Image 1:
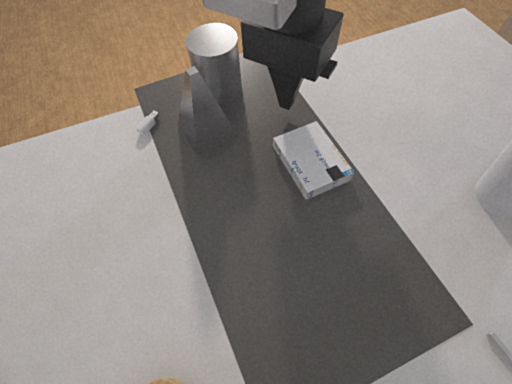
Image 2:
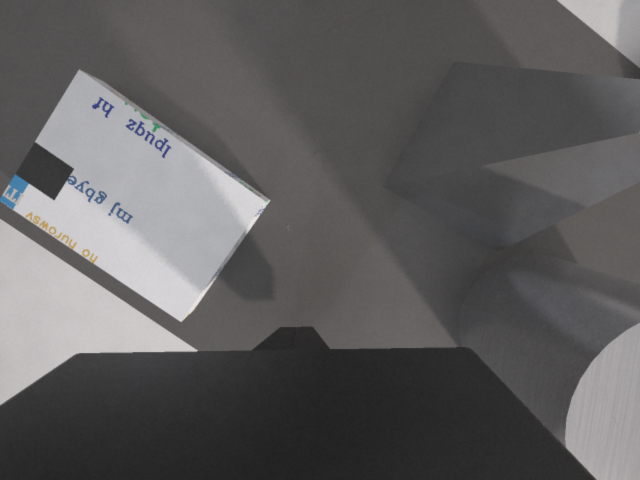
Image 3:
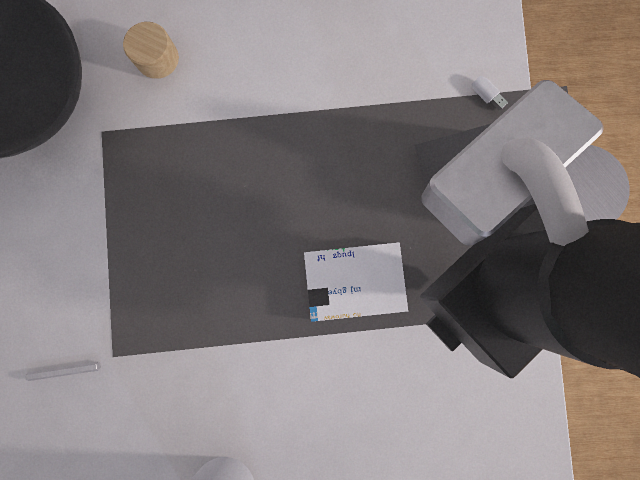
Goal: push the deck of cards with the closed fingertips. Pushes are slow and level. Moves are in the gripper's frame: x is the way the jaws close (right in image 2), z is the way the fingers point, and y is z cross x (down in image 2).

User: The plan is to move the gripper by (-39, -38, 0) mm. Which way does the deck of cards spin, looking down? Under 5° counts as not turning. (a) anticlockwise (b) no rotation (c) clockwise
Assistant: b
